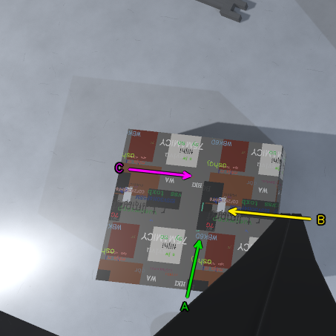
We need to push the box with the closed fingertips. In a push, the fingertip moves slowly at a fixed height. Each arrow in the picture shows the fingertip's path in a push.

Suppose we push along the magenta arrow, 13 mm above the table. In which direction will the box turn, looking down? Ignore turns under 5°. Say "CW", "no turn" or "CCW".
CW
